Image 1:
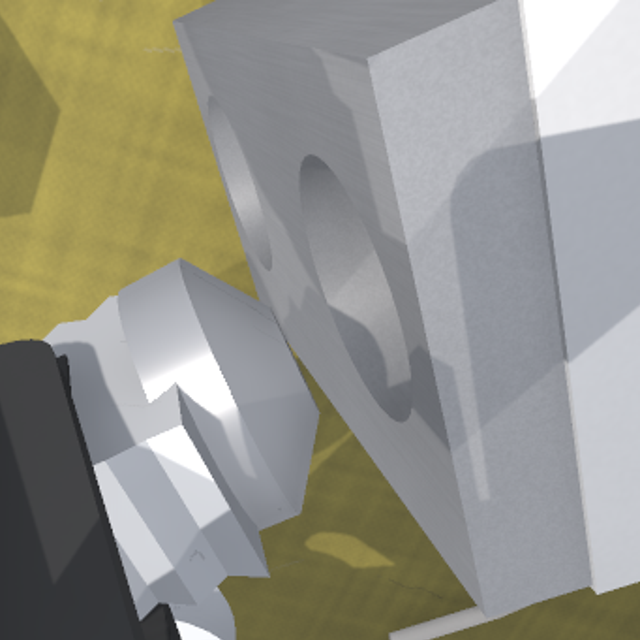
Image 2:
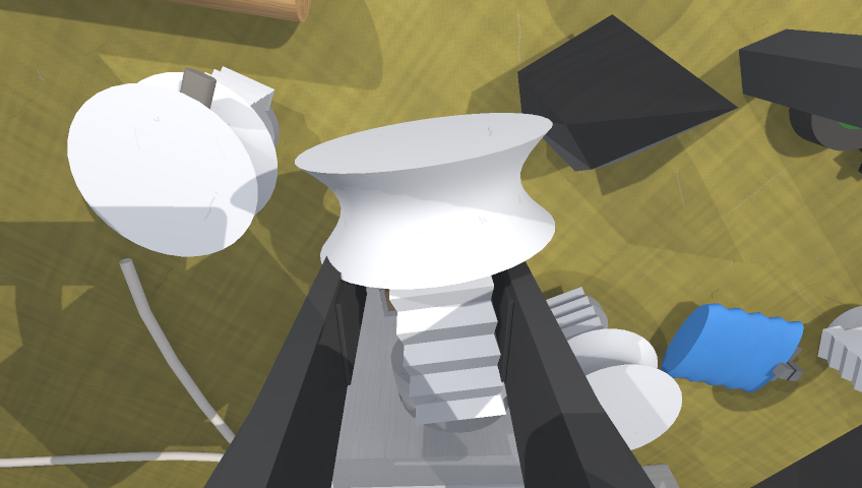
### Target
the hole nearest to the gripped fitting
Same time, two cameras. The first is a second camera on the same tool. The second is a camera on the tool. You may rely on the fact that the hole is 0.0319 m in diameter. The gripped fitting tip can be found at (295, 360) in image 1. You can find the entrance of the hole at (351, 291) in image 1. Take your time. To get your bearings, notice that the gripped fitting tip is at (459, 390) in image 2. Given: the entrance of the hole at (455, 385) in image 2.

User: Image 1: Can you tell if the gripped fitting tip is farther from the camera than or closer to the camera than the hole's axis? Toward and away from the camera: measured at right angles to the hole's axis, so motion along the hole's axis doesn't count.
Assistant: closer
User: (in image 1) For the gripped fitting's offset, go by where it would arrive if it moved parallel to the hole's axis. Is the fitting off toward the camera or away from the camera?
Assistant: toward the camera
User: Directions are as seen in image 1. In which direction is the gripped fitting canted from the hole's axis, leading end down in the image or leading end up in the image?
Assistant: up
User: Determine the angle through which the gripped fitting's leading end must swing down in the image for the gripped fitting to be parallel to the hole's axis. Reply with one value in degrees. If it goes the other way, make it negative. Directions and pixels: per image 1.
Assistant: 5
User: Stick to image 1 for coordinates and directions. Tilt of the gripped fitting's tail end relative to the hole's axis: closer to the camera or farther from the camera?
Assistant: farther
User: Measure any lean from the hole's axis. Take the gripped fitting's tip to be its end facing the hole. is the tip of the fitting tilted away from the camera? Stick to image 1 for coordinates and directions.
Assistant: no
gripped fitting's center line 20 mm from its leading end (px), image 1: (125, 439)
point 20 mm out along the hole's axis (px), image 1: (185, 357)
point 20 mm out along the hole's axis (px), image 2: (456, 329)
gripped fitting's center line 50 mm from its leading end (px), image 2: (431, 199)
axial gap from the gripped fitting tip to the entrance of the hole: 9.7 mm
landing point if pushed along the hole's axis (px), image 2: (458, 416)
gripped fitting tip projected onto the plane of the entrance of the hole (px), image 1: (386, 324)
